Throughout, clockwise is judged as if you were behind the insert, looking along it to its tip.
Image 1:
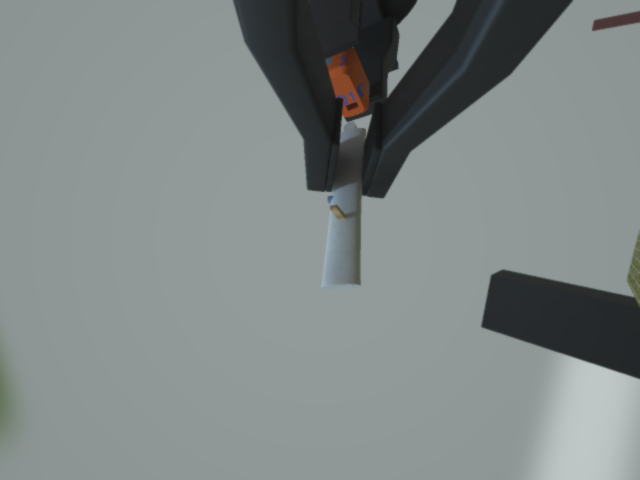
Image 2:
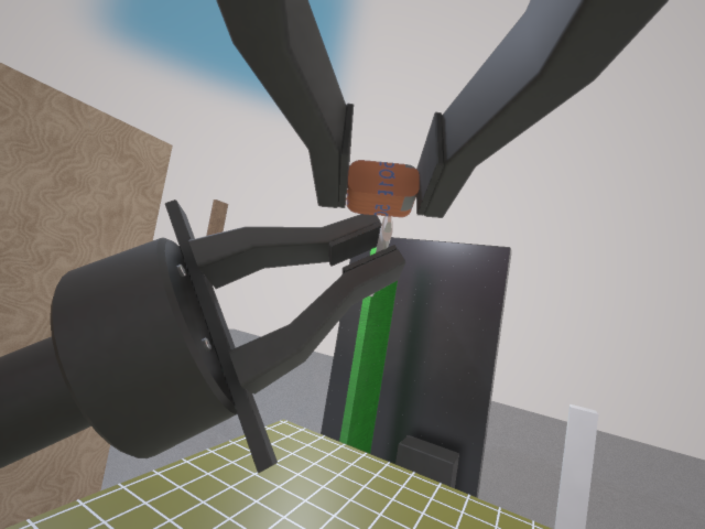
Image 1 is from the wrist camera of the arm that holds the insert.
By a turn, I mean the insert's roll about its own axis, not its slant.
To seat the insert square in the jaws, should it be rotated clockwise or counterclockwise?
clockwise
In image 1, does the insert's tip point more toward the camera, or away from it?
away
